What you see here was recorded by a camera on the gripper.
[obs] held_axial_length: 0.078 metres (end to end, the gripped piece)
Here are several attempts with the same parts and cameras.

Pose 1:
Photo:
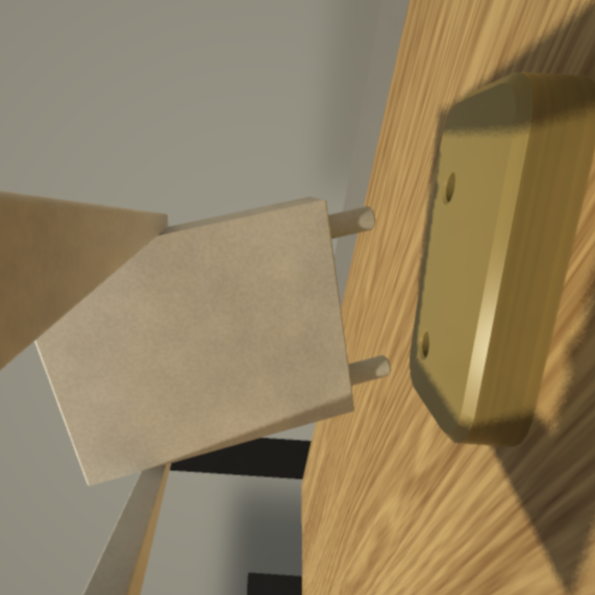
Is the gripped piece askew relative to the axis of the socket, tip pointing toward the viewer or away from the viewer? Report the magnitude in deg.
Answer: 11° away
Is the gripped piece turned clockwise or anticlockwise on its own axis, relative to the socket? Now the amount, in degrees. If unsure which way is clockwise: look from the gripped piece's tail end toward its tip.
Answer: 3° clockwise
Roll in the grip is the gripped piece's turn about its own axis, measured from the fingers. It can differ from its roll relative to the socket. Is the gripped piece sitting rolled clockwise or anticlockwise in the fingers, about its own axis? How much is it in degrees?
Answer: 3° anticlockwise
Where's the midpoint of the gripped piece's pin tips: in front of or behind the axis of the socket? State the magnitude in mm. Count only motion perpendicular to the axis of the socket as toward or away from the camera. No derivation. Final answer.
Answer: 1 mm behind
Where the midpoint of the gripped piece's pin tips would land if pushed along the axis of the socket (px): (431, 298)
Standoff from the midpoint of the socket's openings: 13 mm

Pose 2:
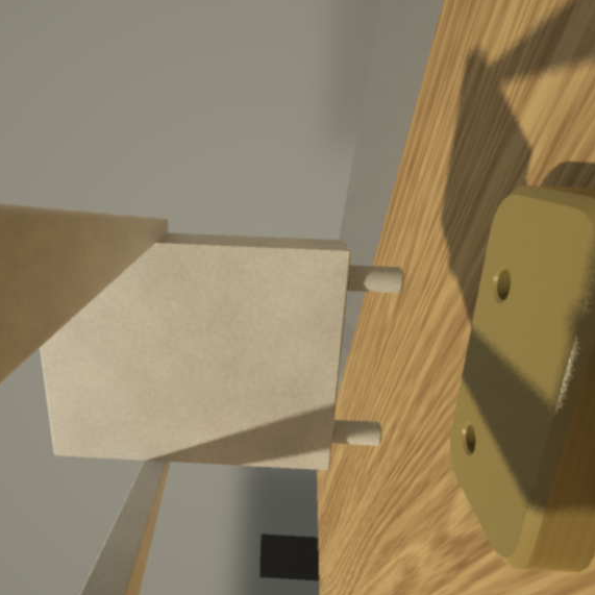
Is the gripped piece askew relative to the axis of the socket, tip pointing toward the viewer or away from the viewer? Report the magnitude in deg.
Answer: 0°
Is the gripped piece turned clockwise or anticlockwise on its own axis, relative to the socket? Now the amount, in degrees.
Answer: 0°
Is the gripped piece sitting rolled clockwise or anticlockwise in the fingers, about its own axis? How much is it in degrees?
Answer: 0°
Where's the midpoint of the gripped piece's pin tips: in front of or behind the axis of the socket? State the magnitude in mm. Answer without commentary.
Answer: 0 mm
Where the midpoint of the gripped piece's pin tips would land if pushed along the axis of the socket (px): (483, 366)
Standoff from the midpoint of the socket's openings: 21 mm

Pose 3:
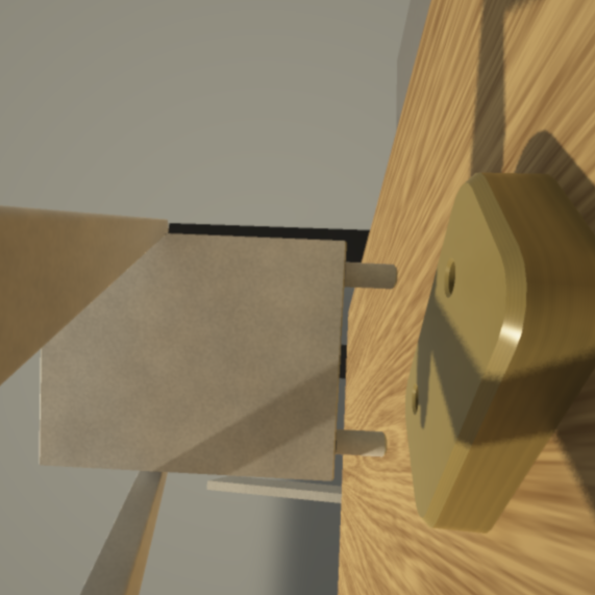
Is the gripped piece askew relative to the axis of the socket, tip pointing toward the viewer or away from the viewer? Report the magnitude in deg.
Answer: 5° away
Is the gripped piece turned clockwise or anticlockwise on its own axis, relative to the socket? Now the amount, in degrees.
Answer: 38° anticlockwise
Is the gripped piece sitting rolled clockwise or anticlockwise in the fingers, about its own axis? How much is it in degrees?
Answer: 16° anticlockwise
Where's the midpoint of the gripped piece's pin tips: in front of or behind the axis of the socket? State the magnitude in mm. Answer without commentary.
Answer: 0 mm
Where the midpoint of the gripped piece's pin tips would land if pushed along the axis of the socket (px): (429, 364)
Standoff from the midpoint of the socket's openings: 9 mm

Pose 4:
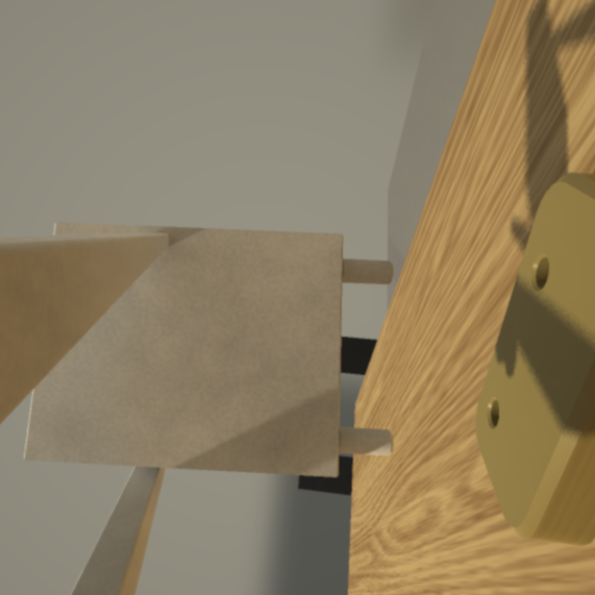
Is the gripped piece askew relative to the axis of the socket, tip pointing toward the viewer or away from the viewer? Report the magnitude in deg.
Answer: 5° away
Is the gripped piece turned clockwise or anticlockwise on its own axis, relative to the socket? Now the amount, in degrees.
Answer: 39° anticlockwise
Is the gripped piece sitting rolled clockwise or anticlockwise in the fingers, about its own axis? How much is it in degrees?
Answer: 30° anticlockwise
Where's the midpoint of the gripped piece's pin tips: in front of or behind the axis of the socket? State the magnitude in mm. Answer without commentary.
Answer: 5 mm in front
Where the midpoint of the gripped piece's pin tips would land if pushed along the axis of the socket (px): (523, 367)
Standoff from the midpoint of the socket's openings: 29 mm

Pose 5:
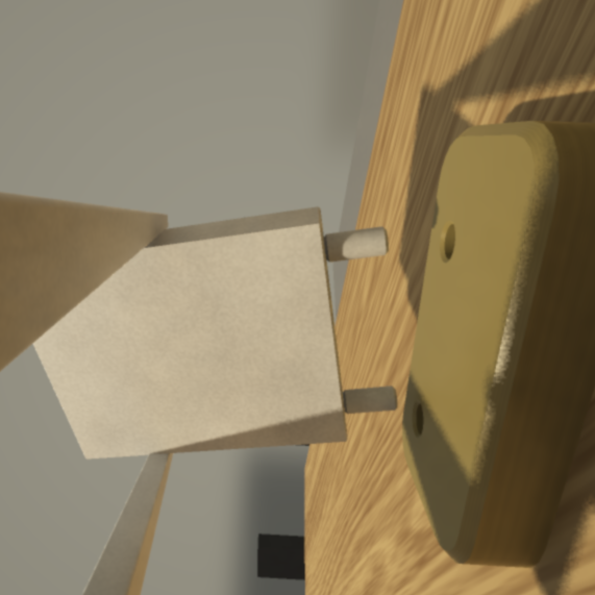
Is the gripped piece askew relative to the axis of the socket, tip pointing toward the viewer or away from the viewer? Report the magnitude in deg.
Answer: 8° toward
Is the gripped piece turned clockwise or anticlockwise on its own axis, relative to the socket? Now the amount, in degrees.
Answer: 8° clockwise
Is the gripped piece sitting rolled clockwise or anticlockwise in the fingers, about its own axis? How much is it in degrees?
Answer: 9° clockwise
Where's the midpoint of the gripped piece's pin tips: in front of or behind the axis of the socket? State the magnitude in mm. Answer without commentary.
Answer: 5 mm behind
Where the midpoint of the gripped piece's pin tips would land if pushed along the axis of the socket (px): (423, 327)
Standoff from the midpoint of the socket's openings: 7 mm

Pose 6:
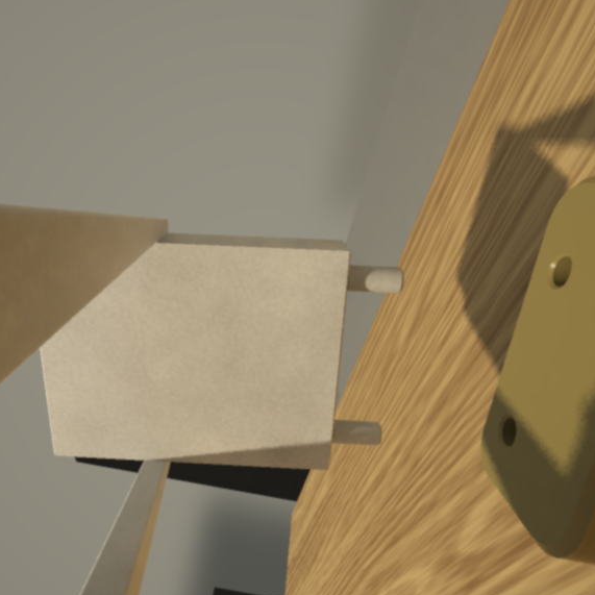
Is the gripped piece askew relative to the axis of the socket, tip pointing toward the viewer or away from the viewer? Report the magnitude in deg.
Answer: 1° toward
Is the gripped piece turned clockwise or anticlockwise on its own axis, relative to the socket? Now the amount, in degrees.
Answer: 6° clockwise
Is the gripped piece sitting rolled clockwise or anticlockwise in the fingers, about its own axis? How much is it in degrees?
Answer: 0°
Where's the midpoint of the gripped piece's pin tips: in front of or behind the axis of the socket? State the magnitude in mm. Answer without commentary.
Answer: 2 mm behind
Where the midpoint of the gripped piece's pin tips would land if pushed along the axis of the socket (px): (523, 385)
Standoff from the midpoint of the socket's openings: 31 mm

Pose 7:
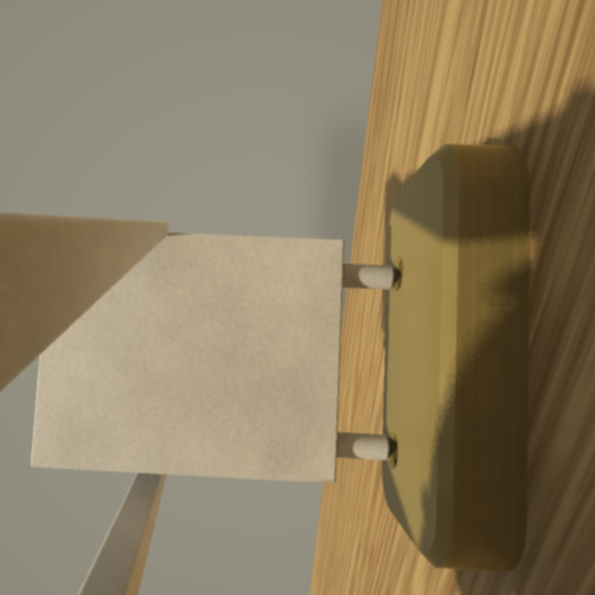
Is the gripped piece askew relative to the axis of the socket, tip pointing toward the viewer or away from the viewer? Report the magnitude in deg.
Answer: 0°
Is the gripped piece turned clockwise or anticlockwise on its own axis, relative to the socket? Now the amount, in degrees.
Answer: 0°
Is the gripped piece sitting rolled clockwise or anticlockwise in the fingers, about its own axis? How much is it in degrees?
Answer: 24° anticlockwise
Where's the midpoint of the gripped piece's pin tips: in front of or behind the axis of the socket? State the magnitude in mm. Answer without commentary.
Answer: 4 mm behind
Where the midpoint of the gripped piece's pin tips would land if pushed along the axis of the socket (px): (390, 361)
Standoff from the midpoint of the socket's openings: 0 mm

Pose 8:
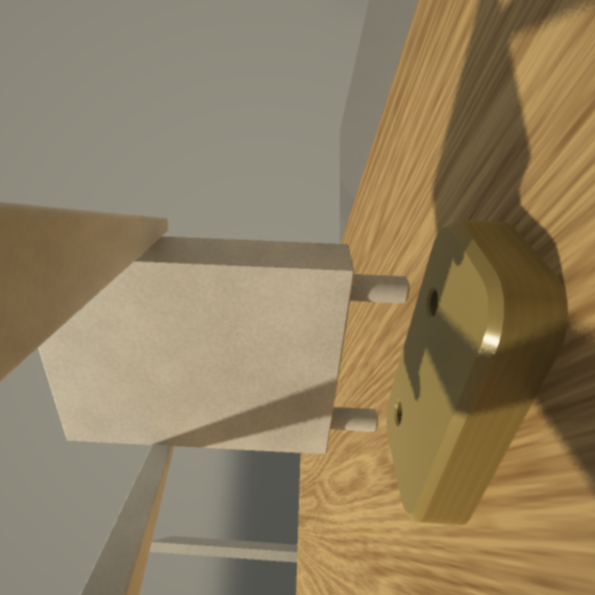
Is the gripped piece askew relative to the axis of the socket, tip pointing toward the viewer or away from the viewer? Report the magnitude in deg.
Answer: 1° toward
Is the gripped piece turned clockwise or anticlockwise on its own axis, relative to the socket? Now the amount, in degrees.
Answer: 1° anticlockwise
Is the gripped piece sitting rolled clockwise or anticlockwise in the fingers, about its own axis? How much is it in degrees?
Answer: 15° clockwise
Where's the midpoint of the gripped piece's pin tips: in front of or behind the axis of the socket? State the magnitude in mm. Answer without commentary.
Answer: 19 mm in front
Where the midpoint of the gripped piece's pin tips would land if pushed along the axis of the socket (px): (438, 364)
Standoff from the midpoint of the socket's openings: 11 mm
